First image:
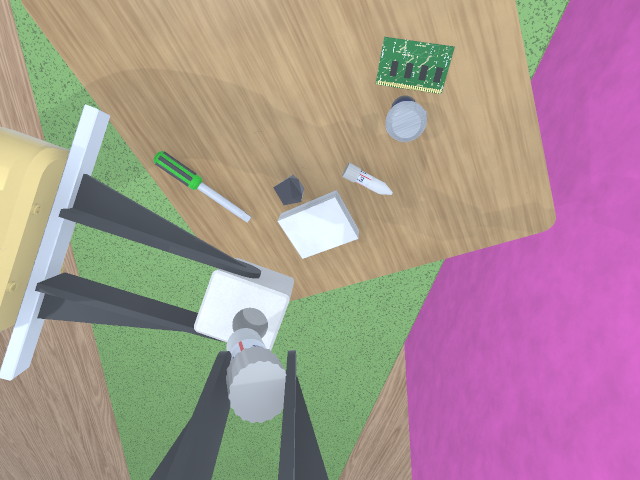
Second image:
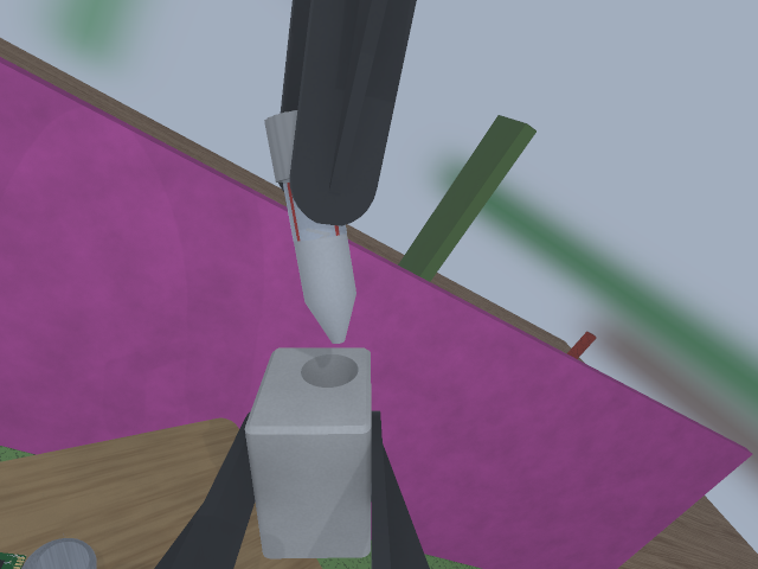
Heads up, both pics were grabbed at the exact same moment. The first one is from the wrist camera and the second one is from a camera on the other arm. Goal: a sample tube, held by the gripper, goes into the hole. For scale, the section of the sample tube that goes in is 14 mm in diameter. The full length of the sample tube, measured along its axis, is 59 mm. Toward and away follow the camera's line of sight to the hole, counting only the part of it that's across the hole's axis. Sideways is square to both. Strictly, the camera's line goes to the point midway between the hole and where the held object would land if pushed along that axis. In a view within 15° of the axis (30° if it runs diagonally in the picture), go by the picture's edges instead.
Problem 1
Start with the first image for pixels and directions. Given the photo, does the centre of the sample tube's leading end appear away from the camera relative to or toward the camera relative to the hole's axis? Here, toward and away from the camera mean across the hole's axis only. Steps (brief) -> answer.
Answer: The first image: leading end at [241, 337], hole at [250, 325]
The second image: leading end at [338, 341], hole at [329, 370]
Let g be the gap along the axis, d the offset away from the first image's camera, and s the offset to the right in the first image
s ≈ -0.7 mm
In the first image it looks 6.1 mm out along the axis: 0.33 g + 0.94 d + 0.01 s = 6.1
In the second image it looks 7.5 mm out along the axis: 0.82 g - 0.14 d + 0.55 s = 7.5
Solving: g = 10.1 mm, d = 2.9 mm
Answer: away
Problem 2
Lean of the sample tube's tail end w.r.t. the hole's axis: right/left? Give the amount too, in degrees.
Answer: right, 12°
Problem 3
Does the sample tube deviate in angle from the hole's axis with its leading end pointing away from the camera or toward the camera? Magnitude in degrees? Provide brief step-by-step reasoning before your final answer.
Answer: Leading end at [241, 337]
50 mm back along its center line: [256, 380]
If it were straight, that would be at [210, 393]
The difference has a component of 29.7 px toward the camera
At about 3.23 px/mm, that's 29.7 / 3.23 = 9.2 mm
Its tail end leans asin(9.2 / 50) = 11° that way, so its leading end points away from the camera
Answer: away, 11°
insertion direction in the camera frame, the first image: [-0.02, -0.08, 1.00]
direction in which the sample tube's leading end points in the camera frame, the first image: [-0.29, -0.01, 0.96]
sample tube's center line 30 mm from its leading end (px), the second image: [319, 233]
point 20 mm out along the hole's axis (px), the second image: [327, 307]
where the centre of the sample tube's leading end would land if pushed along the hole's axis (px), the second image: [339, 372]
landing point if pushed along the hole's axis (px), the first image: [245, 330]
